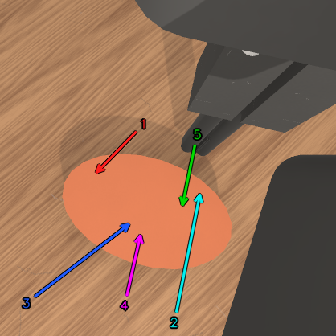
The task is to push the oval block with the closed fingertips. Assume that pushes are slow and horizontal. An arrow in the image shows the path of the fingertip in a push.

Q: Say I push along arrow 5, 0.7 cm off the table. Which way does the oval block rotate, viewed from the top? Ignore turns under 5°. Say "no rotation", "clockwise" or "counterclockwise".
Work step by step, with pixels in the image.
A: The push goes from (194, 145) to (182, 204).
In the image, it goes mostly down.
The center of mass is at (145, 210).
The push's line passes right of the center of mass.
Pushing down, right of the center of mass, turns it clockwise.
Answer: clockwise
